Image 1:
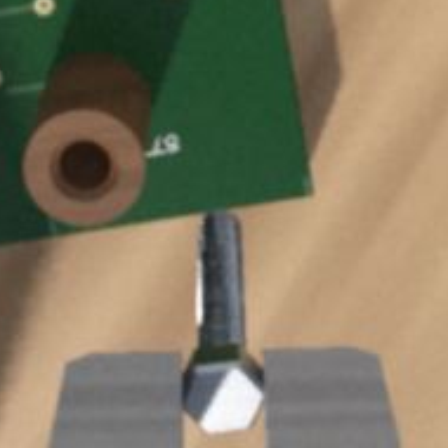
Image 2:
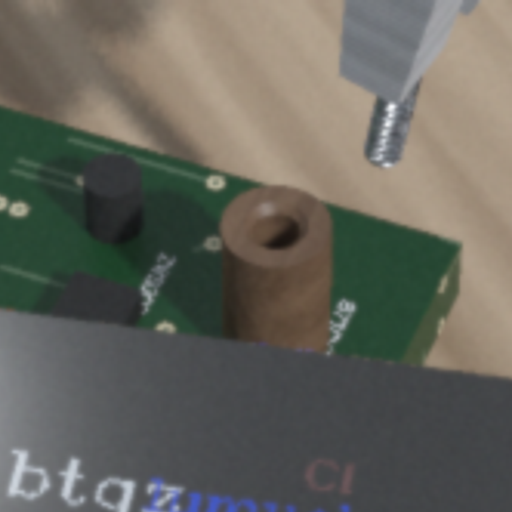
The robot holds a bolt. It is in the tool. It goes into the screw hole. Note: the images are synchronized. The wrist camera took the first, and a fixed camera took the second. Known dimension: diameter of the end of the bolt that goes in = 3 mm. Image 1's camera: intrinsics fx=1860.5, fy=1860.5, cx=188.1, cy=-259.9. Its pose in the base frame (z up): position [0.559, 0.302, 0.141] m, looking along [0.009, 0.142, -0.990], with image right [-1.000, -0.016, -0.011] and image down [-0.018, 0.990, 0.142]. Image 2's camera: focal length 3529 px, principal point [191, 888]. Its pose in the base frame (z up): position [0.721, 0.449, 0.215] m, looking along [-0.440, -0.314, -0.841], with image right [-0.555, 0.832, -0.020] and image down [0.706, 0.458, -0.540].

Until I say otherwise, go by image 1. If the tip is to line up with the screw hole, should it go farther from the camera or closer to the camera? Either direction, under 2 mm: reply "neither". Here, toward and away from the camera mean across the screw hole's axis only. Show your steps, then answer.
Image 1: tip at [219, 228], screw hole at [84, 168]
Image 2: tip at [382, 153], screw hole at [276, 225]
Let g be the gap along the axis, d the offset away from image 1's camera, and s the offset to the right in image 1
s ≈ 9.5 mm
In image 1 it looks 2.3 mm out along the axis: 0.37 g + 0.93 d - 0.09 s = 2.3
In image 2 it looks 5.3 mm out along the axis: 0.69 g - 0.43 d + 0.58 s = 5.3
Solving: g = 1.5 mm, d = 2.8 mm
=> Closer

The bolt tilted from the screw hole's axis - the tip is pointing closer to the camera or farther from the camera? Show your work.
If it were straight, the bolt would be seen about 23° from end-on
It's seen about 32° from end-on
Its rear end leans 32 - 23 = 9° farther from the camera, so its tip points closer to the camera
=> Closer

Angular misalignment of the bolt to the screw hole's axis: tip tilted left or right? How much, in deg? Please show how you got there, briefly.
Tip at [219, 228]
10 mm back along its center line: [221, 314]
If it were straight, that would be at [220, 292]
The difference has a component of 2.7 px right
At about 15.95 px/mm, that's 2.7 / 15.95 = 0.2 mm
Its rear end leans asin(0.2 / 10) = 1° that way, so its tip points left
=> Left, 1°
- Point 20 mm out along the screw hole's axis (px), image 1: [61, 296]
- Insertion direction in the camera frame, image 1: [0.01, -0.14, 0.99]
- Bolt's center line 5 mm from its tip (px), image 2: [393, 109]
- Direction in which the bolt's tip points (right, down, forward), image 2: [-0.11, 0.47, 0.88]
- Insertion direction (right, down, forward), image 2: [0.02, 0.54, 0.84]
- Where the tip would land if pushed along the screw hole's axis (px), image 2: [382, 167]
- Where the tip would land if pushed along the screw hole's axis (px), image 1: [219, 219]
